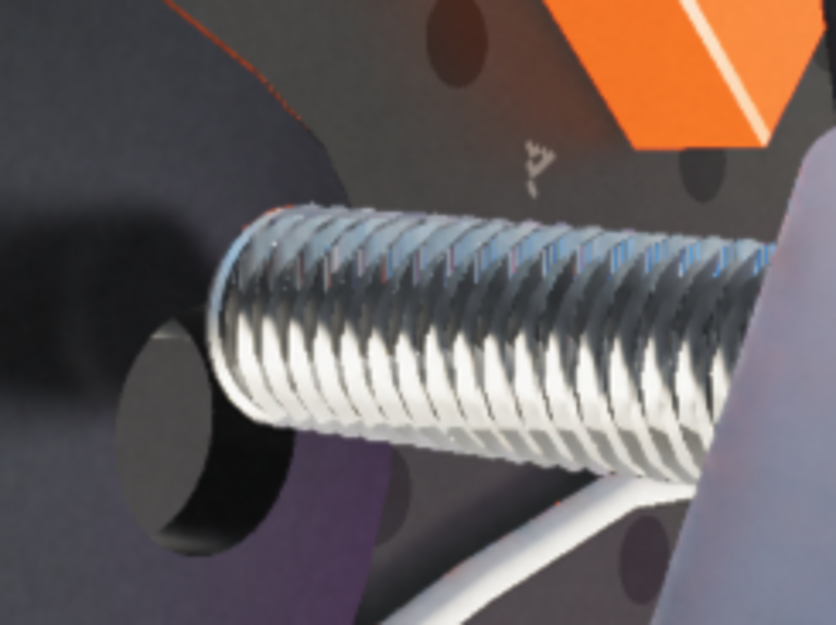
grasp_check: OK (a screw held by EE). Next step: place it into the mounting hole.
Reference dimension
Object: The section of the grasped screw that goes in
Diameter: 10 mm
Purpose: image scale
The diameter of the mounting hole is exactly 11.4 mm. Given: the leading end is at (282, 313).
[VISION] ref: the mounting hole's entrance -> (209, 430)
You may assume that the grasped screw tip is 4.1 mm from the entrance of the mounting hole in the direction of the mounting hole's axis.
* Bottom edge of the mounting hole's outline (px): (199, 556)
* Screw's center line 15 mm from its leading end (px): (537, 342)
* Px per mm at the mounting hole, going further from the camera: 15.8
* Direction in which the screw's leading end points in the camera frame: [-0.80, -0.02, 0.60]
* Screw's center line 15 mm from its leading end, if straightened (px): (547, 323)
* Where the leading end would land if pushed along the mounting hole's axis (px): (216, 311)
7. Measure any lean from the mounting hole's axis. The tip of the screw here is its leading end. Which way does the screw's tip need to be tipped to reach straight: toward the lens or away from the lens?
Toward the lens, by 2.2°.
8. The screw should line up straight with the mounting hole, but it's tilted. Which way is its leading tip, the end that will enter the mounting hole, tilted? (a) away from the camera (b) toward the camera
a
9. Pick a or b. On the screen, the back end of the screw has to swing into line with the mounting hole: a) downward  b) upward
b
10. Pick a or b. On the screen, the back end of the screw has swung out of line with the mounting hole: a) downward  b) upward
a
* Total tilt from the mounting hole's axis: 3.8°
